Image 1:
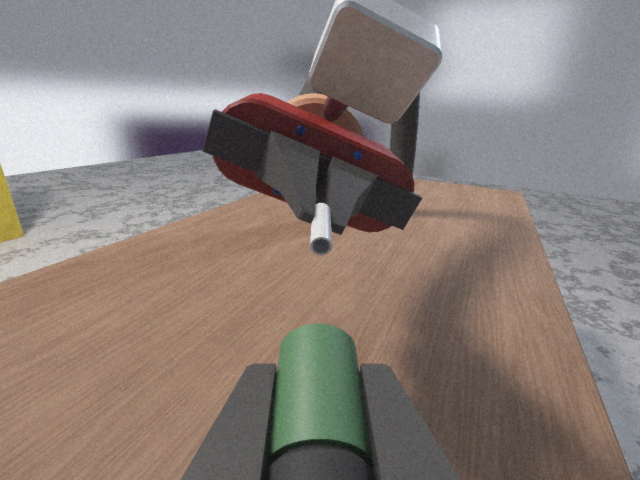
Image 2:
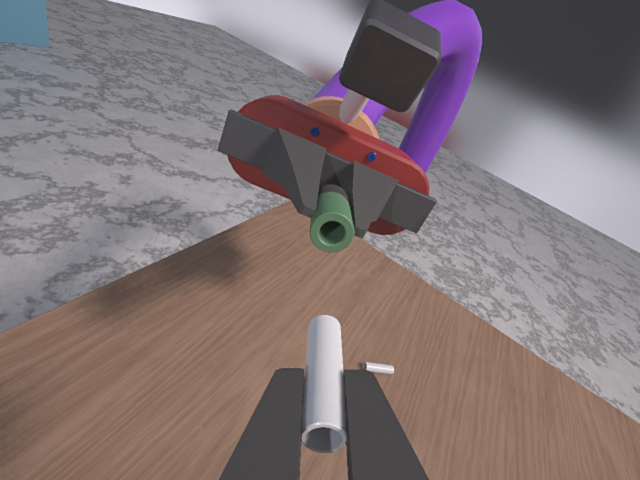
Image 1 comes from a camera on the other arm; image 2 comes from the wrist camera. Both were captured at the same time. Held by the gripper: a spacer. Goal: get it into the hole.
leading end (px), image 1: (321, 246)
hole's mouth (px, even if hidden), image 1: (317, 349)
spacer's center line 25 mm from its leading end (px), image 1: (321, 213)
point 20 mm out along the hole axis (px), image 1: (316, 290)
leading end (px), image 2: (324, 327)
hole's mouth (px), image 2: (331, 233)
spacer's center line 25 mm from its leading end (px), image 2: (323, 427)
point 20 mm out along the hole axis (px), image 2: (333, 261)
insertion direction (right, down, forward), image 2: [0.03, -0.45, 0.89]
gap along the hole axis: 47.4 mm
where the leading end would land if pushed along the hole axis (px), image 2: (323, 238)
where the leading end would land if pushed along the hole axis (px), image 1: (326, 359)

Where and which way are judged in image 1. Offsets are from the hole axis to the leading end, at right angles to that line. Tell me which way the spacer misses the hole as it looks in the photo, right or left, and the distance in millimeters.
Right, 1.7 millimeters

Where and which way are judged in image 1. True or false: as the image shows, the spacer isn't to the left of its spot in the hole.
True

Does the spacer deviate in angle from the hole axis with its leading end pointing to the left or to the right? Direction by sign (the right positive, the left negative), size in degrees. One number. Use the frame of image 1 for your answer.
-1

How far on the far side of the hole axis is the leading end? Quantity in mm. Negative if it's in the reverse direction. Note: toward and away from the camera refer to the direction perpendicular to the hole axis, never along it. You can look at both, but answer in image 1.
3.2

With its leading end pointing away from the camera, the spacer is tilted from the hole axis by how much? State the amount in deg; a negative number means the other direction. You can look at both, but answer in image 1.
1
